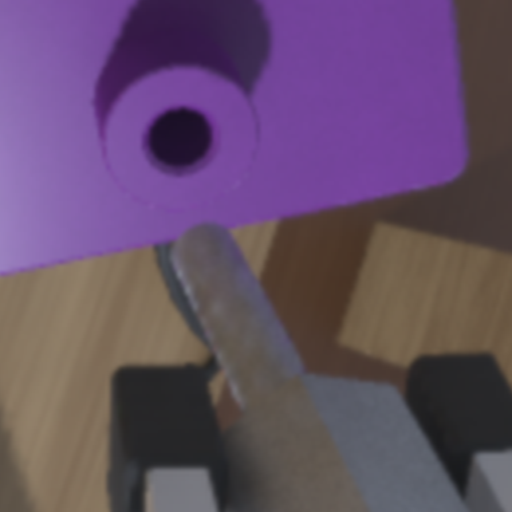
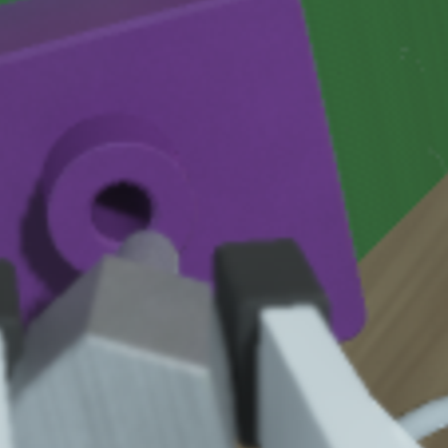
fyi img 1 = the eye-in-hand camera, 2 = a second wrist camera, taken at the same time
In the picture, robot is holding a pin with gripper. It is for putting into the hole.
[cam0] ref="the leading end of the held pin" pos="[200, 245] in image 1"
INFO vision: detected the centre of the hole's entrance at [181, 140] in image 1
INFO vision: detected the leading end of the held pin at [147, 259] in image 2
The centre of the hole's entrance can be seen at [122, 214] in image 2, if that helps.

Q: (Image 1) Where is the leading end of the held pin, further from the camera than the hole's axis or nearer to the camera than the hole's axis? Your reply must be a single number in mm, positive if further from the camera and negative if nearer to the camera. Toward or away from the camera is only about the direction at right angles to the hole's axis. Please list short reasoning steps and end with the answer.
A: Image 1: tip at [200, 245], hole at [181, 140]
Image 2: tip at [147, 259], hole at [122, 214]
Let g be the gap along the axis, d the offset away from image 1's camera, and s the offset to the right in image 1
s ≈ -1.4 mm
In image 1 it looks 11.3 mm out along the axis: 0.43 g + 0.9 d + 0.01 s = 11.3
In image 2 it looks 5.7 mm out along the axis: 0.36 g - 0.93 d + 0.07 s = 5.7
Solving: g = 21.7 mm, d = 2.2 mm
=> 2.2
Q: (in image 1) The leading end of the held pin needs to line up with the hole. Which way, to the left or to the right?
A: right
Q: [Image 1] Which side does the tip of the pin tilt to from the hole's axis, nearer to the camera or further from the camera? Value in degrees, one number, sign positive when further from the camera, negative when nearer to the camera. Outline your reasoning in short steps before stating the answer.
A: Tip at [200, 245]
30 mm back along its center line: [292, 427]
If it were straight, that would be at [245, 402]
The difference has a component of 41.3 px further from the camera
At about 8.81 px/mm, that's 41.3 / 8.81 = 4.7 mm
Its tail end leans asin(4.7 / 30) = 9° that way, so its tip points nearer to the camera
=> -9
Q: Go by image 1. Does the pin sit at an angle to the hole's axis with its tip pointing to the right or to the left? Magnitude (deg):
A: left, 7°
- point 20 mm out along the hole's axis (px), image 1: [205, 216]
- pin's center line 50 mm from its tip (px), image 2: [122, 415]
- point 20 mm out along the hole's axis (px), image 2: [140, 274]
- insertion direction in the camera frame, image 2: [-0.05, -0.37, 0.93]
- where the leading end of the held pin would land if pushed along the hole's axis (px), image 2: [126, 195]
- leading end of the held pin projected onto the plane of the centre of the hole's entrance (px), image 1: [175, 159]
